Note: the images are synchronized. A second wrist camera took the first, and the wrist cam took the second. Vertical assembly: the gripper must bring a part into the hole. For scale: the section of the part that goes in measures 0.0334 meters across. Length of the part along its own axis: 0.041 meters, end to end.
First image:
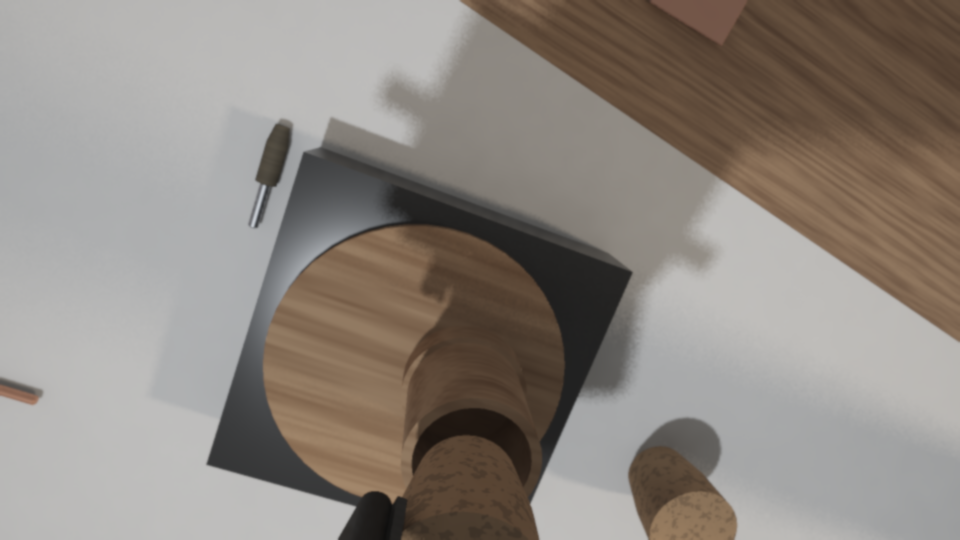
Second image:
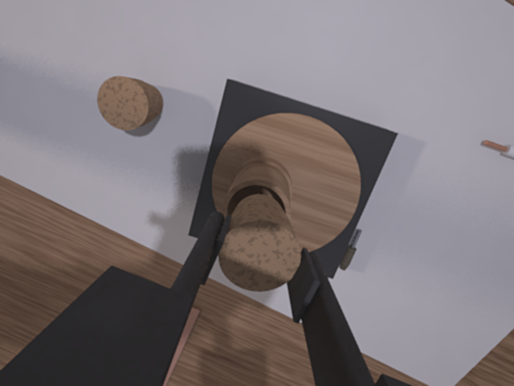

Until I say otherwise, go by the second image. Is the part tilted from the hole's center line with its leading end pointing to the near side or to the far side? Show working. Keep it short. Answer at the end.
If it were straight, the part would be seen about 23° from end-on
It's seen about 25° from end-on
Its back end leans 25 - 23 = 2° to the far side, so its leading end points to the near side
Answer: near side
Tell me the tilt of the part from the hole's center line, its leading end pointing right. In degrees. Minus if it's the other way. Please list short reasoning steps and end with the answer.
Leading end at (258, 217)
30 mm back along its center line: (259, 244)
If it were straight, that would be at (254, 242)
The difference has a component of 5.5 px right
At about 2.17 px/mm, that's 5.5 / 2.17 = 2.5 mm
Its back end leans asin(2.5 / 30) = 5° that way, so its leading end points left
Answer: -5
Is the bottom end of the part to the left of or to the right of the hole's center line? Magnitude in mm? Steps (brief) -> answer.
Leading end at (258, 217), hole at (256, 213)
Gap along the axis ≈ 8.1 mm
Pushed straight in, it lands at (259, 212)
Its miss has a component of 3.1 px right
Scale that way ≈ 1.75 px/mm
Offset = 3.1 / 1.75 = 1.8 mm
Answer: right, 1.8 mm
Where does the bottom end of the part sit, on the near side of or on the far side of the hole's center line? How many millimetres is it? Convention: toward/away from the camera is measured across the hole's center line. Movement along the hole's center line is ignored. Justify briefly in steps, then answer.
The second image: leading end at (258, 217), hole at (256, 213)
The first image: leading end at (466, 482), hole at (472, 463)
Let g be the gap along the axis, d the offset away from the second image's camera, and s the offset to the right in the second image
s ≈ 1.8 mm
In the second image it looks 1.9 mm out along the axis: 0.38 g + 0.93 d - 0.01 s = 1.9
In the first image it looks 4.7 mm out along the axis: 0.52 g - 0.8 d - 0.29 s = 4.7
Solving: g = 8.1 mm, d = -1.3 mm
Answer: near side, 1.3 mm
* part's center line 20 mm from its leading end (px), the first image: (464, 527)
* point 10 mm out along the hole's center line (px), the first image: (474, 483)
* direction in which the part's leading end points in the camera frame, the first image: [0.00, -0.19, 0.98]
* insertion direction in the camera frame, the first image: [-0.07, -0.24, 0.97]
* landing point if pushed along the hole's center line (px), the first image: (464, 465)
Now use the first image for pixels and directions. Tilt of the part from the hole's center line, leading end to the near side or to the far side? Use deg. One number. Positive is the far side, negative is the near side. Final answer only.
+3
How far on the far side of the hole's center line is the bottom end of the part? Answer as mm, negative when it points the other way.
+0.6
